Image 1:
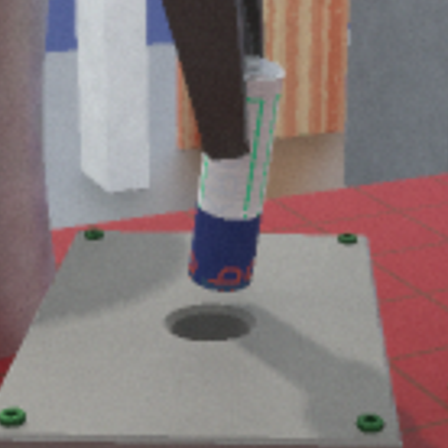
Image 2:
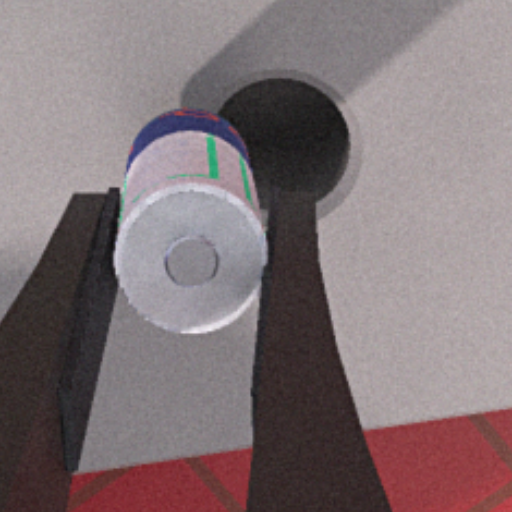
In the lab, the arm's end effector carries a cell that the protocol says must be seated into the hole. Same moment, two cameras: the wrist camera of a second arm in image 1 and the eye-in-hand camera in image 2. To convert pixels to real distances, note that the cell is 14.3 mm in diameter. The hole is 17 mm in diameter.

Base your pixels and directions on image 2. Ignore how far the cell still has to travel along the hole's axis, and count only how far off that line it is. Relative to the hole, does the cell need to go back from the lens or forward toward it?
Forward toward the lens, 2.4 mm.
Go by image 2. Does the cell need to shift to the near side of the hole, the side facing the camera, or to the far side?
near
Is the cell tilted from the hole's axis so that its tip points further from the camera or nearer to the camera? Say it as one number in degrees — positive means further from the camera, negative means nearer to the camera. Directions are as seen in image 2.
10
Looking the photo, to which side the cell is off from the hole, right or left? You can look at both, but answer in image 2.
Left
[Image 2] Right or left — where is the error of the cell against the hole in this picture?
Left
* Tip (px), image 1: [219, 277]
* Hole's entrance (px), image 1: [210, 322]
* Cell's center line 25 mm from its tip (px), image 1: [234, 175]
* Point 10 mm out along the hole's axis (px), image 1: [210, 279]
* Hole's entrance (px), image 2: [279, 149]
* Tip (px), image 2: [188, 167]
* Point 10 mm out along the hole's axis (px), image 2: [275, 176]
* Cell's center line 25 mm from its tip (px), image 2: [189, 208]
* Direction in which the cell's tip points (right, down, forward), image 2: [-0.11, -0.13, 0.99]
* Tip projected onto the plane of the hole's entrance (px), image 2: [193, 150]
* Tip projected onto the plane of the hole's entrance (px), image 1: [219, 303]
